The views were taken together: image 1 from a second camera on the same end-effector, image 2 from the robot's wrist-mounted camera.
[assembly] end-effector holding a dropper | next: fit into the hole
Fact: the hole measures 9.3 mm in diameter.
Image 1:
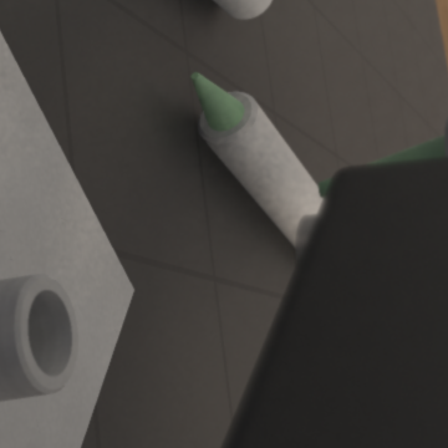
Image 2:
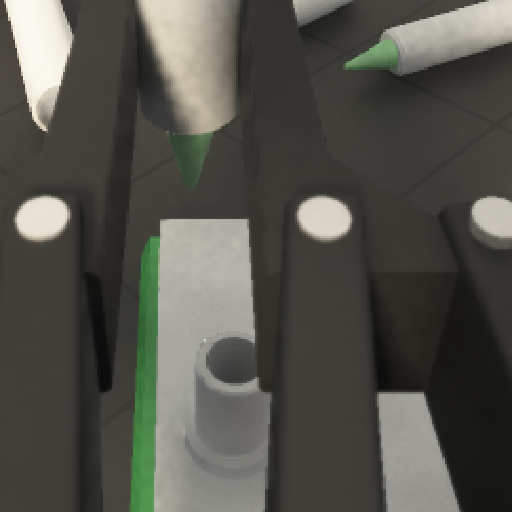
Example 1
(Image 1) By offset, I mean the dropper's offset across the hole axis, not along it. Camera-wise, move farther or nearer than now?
Nearer

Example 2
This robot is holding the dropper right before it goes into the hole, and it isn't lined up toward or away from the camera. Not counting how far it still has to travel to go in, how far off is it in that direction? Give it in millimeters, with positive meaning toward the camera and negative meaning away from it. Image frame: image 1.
-2.2 mm

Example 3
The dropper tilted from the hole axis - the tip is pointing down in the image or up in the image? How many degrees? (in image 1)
Up, 1°

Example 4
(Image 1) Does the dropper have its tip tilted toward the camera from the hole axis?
No

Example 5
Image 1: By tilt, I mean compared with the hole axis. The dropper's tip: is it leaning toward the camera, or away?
away

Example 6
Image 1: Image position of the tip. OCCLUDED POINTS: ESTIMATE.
(320, 190)

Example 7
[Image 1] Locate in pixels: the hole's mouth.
(50, 332)

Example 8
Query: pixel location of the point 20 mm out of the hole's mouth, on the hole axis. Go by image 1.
(236, 304)

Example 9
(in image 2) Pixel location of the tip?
(190, 184)

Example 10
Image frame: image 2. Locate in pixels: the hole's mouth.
(234, 360)

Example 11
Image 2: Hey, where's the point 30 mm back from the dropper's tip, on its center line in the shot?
(188, 20)

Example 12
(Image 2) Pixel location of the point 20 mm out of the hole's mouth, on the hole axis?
(237, 273)

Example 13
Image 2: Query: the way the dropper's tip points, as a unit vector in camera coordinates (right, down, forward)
[0.01, 0.83, 0.55]

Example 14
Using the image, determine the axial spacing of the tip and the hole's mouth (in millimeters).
30.1 mm

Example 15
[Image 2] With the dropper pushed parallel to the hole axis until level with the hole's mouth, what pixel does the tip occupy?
(191, 318)

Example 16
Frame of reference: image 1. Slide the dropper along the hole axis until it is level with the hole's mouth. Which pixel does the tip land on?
(47, 231)
